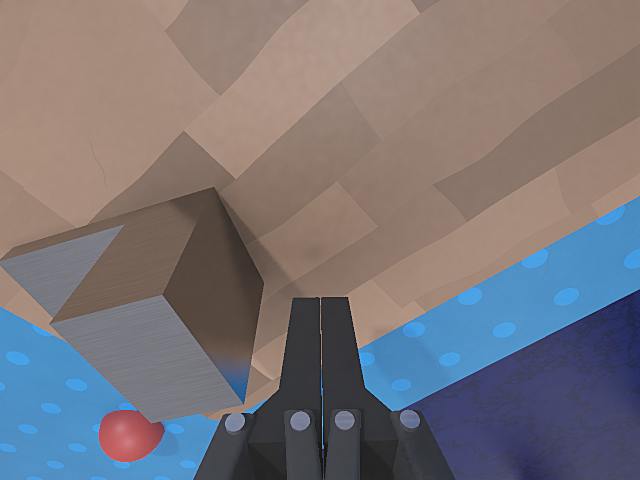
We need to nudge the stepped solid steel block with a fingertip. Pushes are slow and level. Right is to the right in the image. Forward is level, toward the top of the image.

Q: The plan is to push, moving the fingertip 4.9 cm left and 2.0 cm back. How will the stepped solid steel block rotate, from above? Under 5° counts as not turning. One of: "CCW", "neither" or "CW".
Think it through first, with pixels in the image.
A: The push goes from [320, 321] to [191, 359].
In the image, it goes mostly left.
The center of mass is at [163, 293]. Projected to the push's height, it's at [148, 325].
The push's line passes below the center of mass.
Pushing left, below the center of mass, turns it clockwise.
Answer: CW

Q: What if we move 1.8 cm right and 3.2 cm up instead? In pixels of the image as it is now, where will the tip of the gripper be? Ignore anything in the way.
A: [385, 405]

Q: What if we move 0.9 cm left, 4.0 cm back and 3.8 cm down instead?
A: [300, 321]
